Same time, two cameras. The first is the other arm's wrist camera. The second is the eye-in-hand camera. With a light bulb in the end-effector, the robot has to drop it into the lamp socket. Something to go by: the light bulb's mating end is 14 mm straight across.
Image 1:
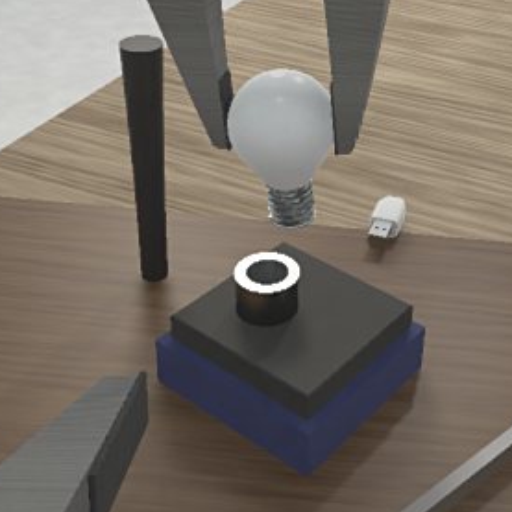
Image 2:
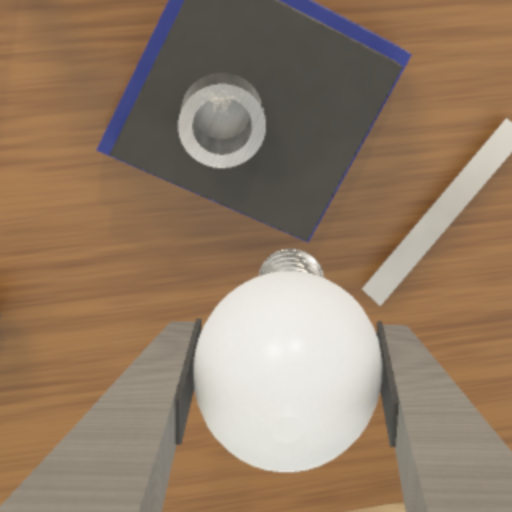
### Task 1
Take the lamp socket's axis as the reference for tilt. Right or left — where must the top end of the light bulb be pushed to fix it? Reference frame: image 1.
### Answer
It must be pushed to the right.

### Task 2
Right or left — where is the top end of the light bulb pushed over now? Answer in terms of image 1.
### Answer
It is pushed over to the left.

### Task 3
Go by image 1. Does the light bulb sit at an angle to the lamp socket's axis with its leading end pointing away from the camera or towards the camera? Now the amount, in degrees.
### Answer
Towards, 2 degrees

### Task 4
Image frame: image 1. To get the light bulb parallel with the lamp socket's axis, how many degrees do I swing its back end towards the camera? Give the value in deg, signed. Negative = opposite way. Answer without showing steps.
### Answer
2

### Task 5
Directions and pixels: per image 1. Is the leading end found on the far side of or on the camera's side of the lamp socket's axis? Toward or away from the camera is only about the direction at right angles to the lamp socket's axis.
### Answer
Camera's side

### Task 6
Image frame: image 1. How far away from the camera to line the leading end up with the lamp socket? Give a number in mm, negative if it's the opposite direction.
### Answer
25

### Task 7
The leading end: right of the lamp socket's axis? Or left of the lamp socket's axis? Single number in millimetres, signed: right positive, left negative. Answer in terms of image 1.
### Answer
8

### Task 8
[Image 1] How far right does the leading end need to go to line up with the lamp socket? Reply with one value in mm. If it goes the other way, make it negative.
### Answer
-8
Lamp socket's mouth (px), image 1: (267, 271)
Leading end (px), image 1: (292, 218)
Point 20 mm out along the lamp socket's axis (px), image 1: (267, 223)
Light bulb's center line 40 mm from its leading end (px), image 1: (280, 99)
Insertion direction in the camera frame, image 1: [-0.08, 0.89, 0.45]
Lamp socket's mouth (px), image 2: (222, 126)
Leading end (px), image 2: (290, 277)
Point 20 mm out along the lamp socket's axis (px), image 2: (222, 150)
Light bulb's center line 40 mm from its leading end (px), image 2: (287, 396)
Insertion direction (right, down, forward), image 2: [-0.14, -0.25, 0.96]
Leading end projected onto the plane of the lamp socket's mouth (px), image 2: (276, 207)
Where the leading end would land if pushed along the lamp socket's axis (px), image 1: (290, 319)

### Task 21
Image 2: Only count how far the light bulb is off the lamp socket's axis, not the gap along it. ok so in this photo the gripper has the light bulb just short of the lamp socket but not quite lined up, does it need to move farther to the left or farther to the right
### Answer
farther to the left

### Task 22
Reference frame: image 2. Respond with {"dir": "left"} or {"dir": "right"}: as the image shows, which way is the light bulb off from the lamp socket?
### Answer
{"dir": "right"}
